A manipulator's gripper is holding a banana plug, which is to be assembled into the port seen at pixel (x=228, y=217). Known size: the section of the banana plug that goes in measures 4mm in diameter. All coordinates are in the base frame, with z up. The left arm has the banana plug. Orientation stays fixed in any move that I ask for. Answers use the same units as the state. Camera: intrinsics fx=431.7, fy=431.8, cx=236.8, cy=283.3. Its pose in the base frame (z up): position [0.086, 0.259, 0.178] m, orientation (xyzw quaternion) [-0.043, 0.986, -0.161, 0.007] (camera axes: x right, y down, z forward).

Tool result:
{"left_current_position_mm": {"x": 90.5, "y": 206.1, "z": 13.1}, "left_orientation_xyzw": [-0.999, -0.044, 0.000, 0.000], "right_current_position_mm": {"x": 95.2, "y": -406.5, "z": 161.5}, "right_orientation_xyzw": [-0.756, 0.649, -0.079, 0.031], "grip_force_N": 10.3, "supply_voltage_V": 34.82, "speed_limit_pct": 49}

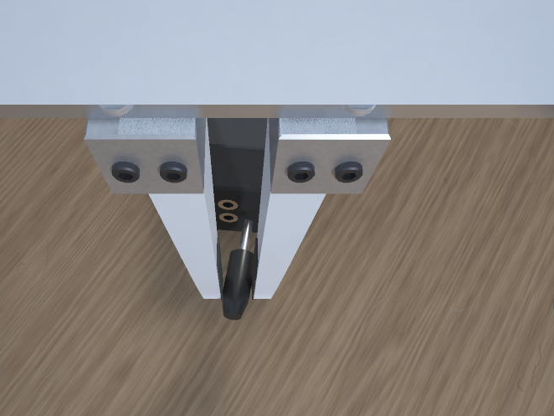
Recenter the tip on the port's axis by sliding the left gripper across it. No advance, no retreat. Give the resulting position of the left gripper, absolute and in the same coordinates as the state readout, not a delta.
{"x": 99.9, "y": 206.1, "z": 3.5}
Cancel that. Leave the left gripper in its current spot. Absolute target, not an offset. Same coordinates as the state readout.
{"x": 90.5, "y": 206.1, "z": 13.1}
